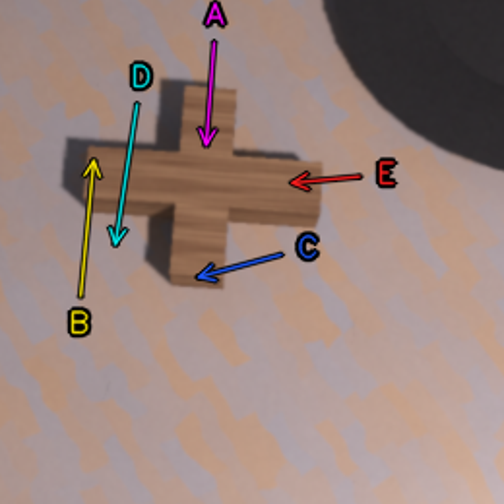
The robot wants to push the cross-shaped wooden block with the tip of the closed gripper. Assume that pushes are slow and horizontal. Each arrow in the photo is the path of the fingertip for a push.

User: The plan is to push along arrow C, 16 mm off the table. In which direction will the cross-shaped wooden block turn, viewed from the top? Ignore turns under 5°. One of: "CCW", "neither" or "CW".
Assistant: CW
